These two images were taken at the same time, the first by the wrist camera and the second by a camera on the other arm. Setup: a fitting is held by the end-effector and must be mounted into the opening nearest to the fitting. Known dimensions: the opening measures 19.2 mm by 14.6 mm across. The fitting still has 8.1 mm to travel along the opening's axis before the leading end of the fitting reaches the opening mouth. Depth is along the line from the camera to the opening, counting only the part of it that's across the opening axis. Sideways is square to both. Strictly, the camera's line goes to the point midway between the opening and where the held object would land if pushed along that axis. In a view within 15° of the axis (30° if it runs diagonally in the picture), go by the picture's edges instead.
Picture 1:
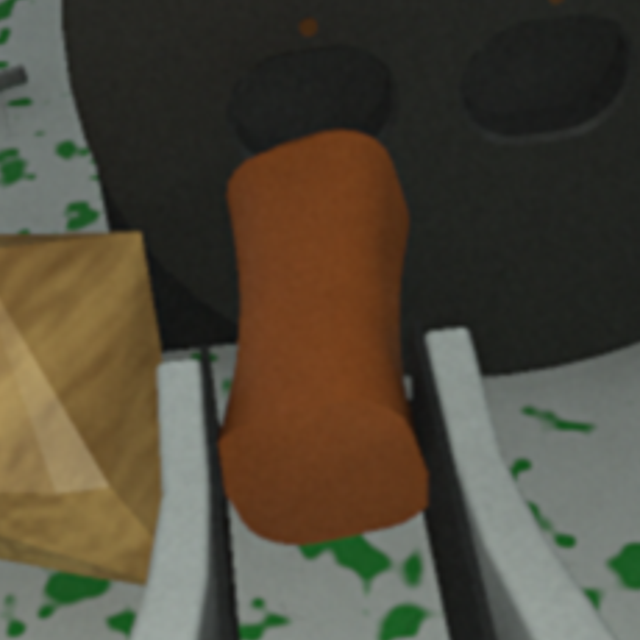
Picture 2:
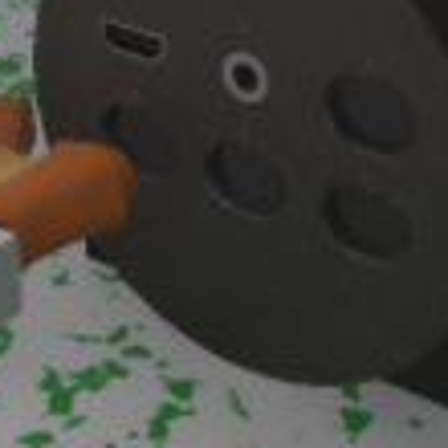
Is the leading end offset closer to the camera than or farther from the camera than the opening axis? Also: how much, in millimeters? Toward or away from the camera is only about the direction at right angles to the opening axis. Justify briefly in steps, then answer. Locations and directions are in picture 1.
Picture 1: leading end at [318, 178], opening at [312, 112]
Picture 2: leading end at [110, 172], opening at [135, 142]
Let g be the gap along the axis, d the offset away from picture 1's camera, and s the offset to the right in picture 1
s ≈ -0.8 mm
In picture 1 it looks 7.4 mm out along the axis: 0.54 g + 0.84 d = 7.4
In picture 2 it looks 2.5 mm across the axis (down is positive): 0.83 d + 0.56 s = 2.5
Solving: g = 8.2 mm, d = 3.6 mm
Answer: Farther, 3.6 mm
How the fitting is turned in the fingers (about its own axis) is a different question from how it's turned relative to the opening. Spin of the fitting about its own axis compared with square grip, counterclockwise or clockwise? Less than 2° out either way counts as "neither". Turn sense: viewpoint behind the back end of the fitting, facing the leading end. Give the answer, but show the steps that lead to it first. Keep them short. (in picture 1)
Across its leading end, its midline runs from [254, 197] to [384, 159]
Square in the fingers, that would run from [250, 183] to [386, 174]
So it's rolled about 15° counterclockwise
Answer: Counterclockwise
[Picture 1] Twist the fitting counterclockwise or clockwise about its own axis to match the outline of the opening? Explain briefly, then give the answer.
Across its leading end, its midline runs from [254, 197] to [384, 159]
Matched to the opening, that would run from [250, 183] to [386, 174]
So it's rolled about 15° counterclockwise
Answer: Clockwise
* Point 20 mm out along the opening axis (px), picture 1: [331, 214]
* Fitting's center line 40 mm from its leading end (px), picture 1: [321, 425]
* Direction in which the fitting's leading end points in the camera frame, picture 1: [0.05, -0.78, 0.62]
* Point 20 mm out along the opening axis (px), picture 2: [72, 182]
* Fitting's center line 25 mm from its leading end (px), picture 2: [17, 222]
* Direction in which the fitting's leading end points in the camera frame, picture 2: [0.64, -0.36, 0.68]
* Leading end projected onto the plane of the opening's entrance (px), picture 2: [135, 156]
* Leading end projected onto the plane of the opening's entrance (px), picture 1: [311, 139]
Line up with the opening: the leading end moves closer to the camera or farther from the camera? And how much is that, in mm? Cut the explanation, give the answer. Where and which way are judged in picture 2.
Closer, 2.6 mm
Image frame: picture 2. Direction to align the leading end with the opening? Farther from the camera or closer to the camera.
Closer
